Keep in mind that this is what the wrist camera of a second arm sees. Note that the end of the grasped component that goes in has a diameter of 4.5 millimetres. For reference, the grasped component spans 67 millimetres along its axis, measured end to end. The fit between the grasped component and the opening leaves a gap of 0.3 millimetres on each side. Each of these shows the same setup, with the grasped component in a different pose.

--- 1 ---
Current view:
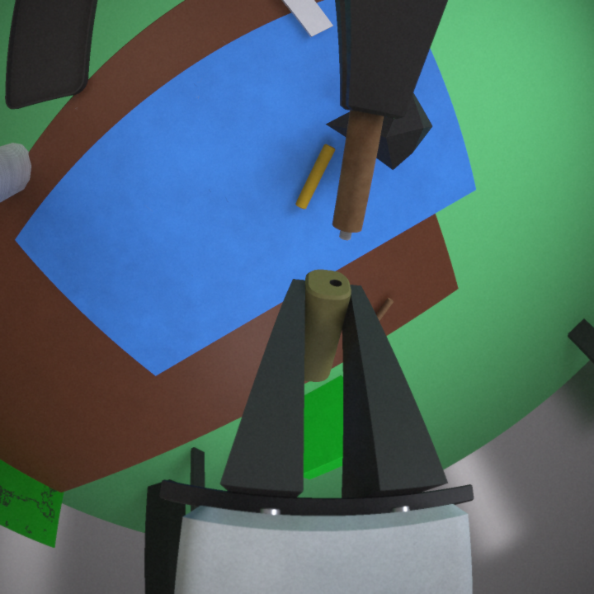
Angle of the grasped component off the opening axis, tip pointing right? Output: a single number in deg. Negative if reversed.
0

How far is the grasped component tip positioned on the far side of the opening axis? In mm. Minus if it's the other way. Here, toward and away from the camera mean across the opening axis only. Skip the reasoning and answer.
0.0

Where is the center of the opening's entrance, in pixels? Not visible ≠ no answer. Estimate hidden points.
[335, 282]

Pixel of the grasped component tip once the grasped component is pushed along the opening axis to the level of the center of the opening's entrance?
[335, 282]

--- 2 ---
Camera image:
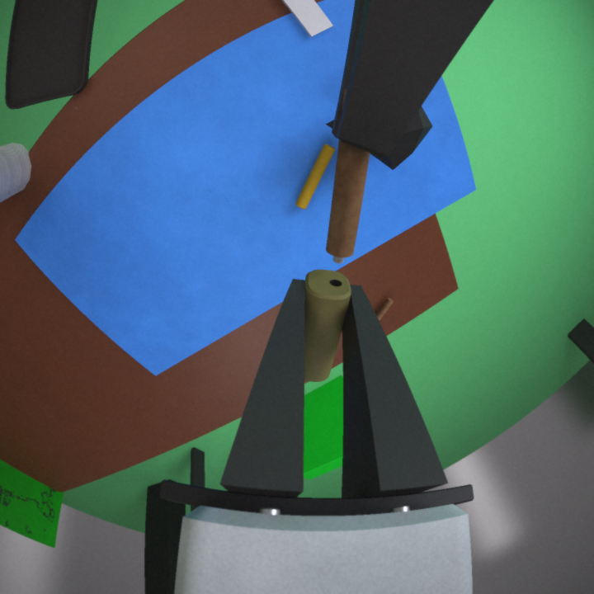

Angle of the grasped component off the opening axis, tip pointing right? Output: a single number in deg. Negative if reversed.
2

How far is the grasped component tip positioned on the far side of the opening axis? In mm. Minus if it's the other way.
3.8

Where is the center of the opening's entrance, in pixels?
[335, 282]

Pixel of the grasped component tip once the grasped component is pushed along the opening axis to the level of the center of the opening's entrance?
[334, 277]

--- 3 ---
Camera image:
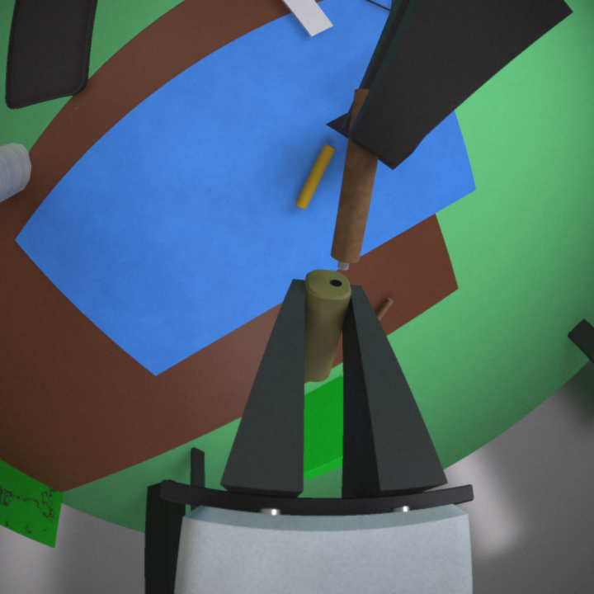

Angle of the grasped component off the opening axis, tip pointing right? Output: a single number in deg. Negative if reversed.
1

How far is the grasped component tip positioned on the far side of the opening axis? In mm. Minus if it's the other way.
-1.8

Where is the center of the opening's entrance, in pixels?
[335, 282]

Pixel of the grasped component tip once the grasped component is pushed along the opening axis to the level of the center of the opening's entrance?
[338, 286]

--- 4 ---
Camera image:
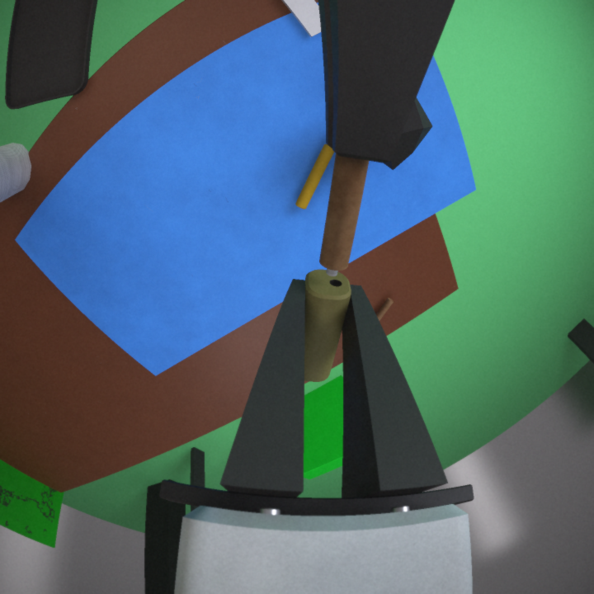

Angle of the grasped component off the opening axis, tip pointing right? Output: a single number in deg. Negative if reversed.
0

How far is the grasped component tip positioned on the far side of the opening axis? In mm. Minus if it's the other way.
-3.3

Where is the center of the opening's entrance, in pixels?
[335, 282]

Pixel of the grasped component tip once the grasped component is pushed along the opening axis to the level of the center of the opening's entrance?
[329, 286]

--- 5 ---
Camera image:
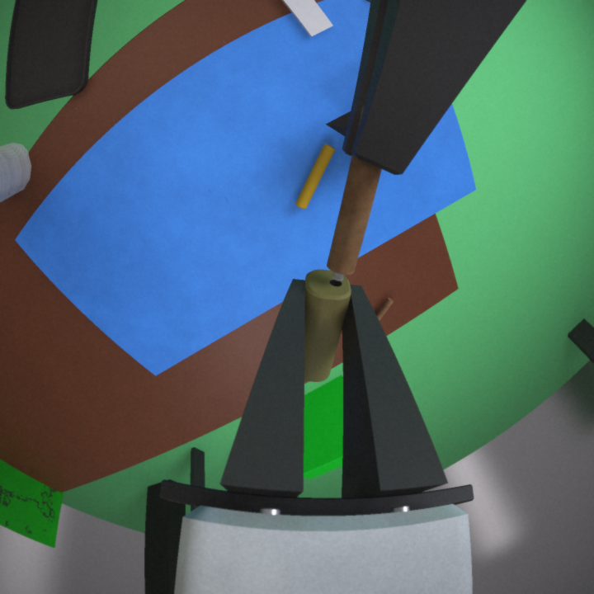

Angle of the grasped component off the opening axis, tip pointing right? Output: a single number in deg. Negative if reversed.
-3

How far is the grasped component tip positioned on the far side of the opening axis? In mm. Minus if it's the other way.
-1.4

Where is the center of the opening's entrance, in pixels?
[335, 282]

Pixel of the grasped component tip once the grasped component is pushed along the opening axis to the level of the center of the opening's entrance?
[336, 284]

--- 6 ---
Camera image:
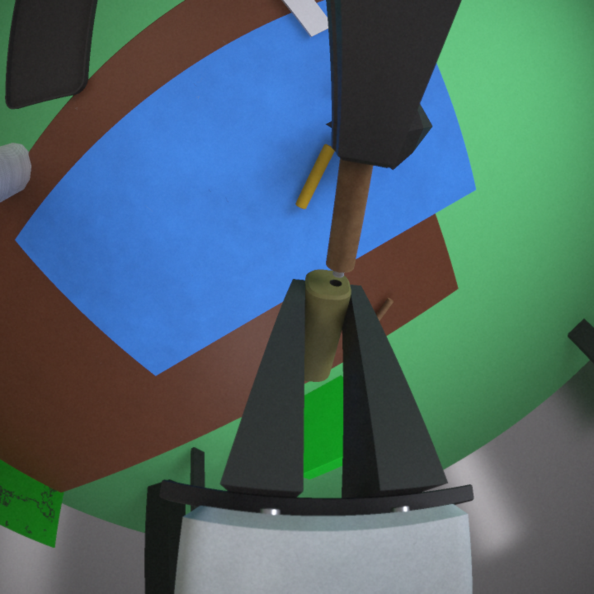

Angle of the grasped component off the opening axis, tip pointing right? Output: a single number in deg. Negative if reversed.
1

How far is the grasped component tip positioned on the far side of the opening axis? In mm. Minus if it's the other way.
-1.4

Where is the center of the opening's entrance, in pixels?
[335, 282]

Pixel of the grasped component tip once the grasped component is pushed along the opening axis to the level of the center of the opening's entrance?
[336, 284]

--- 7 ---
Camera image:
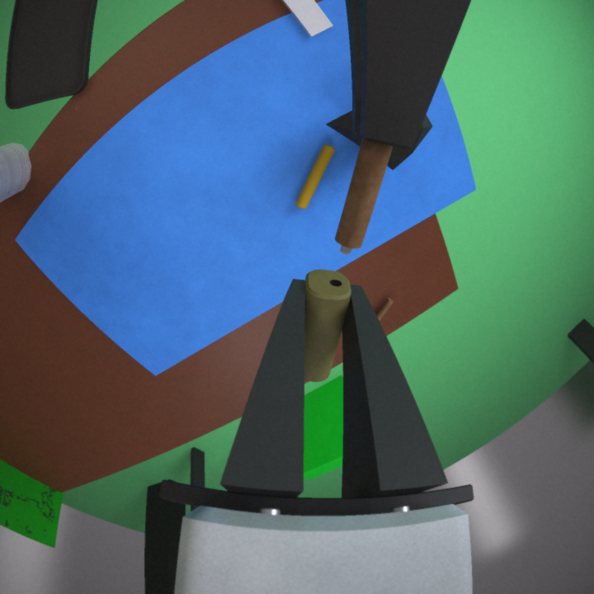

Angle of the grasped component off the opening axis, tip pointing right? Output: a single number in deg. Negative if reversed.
-5

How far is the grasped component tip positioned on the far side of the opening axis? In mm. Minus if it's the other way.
6.8

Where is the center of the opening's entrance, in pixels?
[335, 282]

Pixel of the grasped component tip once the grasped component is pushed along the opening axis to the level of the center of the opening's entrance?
[340, 275]

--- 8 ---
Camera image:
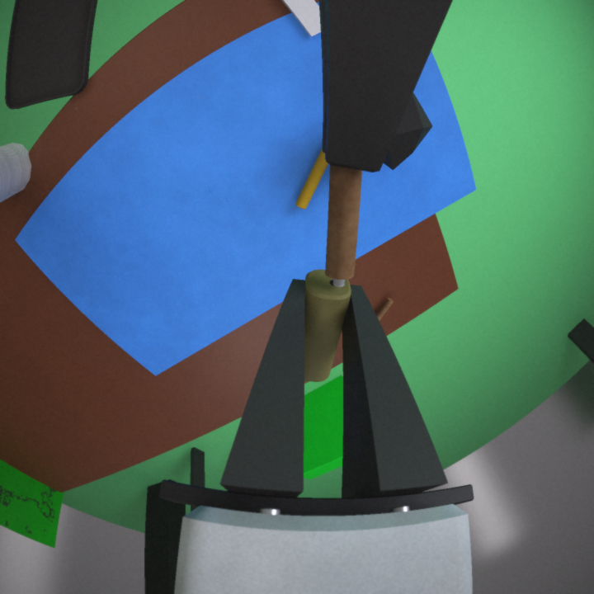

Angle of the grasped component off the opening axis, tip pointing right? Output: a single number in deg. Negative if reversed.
7

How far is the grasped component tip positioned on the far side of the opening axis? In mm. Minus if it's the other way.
-4.9

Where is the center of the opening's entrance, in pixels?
[335, 282]

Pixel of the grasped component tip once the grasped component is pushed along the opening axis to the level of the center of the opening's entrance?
[337, 289]
